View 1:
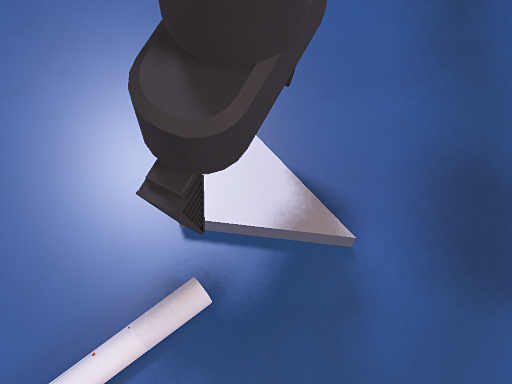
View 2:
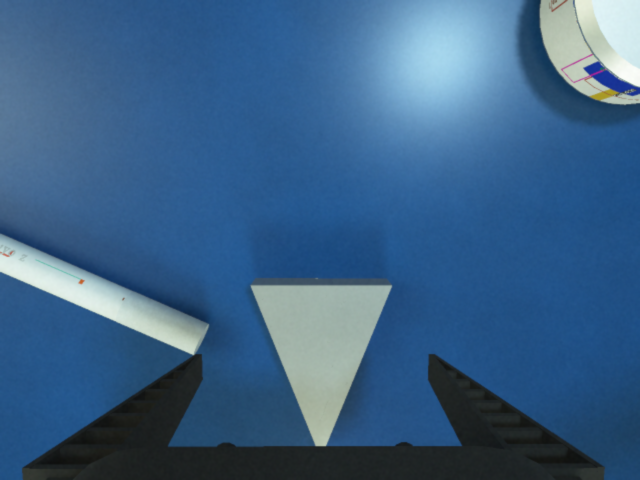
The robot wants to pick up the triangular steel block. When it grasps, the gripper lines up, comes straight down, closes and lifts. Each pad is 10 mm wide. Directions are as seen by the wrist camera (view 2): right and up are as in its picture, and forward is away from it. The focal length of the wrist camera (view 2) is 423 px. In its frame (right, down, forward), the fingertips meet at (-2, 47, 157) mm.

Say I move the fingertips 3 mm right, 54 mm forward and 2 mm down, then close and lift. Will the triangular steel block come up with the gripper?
Yes.

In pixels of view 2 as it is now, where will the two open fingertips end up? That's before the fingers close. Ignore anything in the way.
(238, 337) and (406, 337)

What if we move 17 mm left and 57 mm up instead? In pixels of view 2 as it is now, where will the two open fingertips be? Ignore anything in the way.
(156, 214) and (382, 215)

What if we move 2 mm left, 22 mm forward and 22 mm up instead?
(212, 298) and (409, 299)

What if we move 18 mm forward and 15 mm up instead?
(214, 317) and (417, 317)

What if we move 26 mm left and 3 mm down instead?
(132, 376) and (358, 376)

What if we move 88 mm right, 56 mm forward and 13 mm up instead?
(407, 306) and (573, 307)

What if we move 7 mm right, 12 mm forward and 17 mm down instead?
(229, 401) and (439, 401)

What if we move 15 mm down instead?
(202, 406) and (428, 406)

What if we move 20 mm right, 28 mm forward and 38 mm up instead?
(266, 261) and (457, 262)
